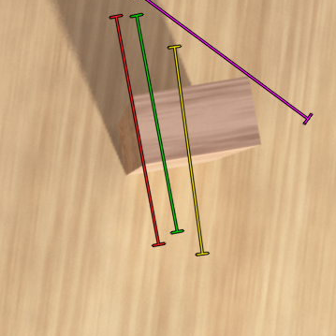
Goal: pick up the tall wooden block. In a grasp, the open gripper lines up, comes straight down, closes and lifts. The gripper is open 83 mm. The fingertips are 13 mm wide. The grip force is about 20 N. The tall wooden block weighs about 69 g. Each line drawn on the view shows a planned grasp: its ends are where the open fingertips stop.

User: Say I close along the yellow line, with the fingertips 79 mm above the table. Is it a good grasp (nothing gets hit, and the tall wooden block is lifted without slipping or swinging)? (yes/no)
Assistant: yes
